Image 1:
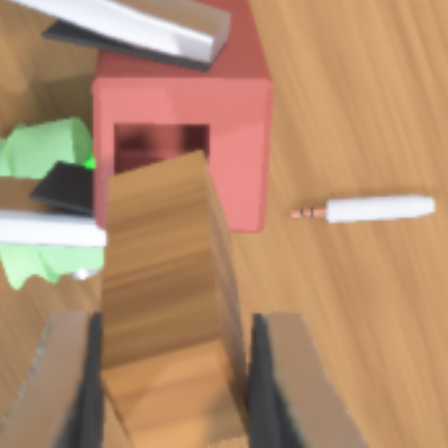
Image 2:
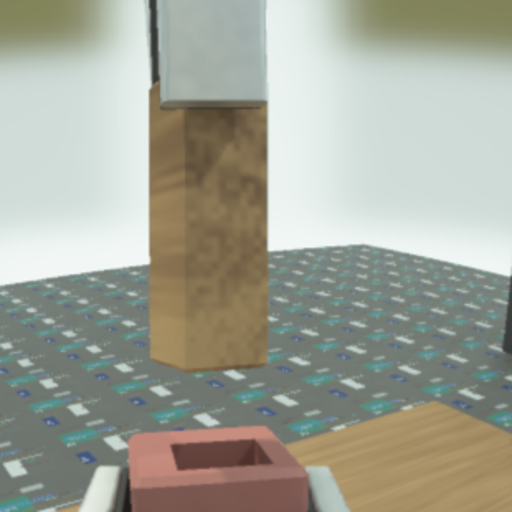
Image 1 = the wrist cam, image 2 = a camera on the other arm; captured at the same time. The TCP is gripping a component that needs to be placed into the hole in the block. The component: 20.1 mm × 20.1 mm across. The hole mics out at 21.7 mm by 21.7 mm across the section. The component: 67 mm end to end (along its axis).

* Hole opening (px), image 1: [161, 167]
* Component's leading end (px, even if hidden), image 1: [170, 201]
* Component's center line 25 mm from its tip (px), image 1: [172, 265]
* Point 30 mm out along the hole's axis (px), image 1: [161, 230]
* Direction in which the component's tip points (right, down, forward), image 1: [0.01, -0.55, 0.83]
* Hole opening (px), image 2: [219, 453]
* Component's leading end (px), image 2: [207, 365]
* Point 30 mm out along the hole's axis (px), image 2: [215, 326]
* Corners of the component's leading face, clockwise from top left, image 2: [157, 363], [223, 358], [260, 368], [188, 373]
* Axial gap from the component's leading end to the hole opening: 20.8 mm
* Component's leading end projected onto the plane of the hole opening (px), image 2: [209, 451]
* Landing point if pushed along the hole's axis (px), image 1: [169, 159]

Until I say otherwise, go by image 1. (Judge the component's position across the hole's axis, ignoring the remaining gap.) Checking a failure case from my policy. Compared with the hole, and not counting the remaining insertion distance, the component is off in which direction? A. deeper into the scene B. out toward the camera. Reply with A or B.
B

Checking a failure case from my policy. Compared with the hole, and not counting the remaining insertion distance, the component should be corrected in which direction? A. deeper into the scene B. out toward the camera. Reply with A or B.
A

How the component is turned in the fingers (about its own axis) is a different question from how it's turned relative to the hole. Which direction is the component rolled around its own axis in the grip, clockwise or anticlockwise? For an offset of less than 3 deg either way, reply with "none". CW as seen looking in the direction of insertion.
Anticlockwise

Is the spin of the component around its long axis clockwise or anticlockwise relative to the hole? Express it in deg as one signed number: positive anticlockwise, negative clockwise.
19

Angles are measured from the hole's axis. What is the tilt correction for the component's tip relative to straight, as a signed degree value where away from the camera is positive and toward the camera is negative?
+2°

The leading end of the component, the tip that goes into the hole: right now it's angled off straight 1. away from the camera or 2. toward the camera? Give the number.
2

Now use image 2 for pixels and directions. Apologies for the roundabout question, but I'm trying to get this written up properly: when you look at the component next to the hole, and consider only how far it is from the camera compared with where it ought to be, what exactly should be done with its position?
Move it closer to the camera

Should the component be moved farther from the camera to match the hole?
No
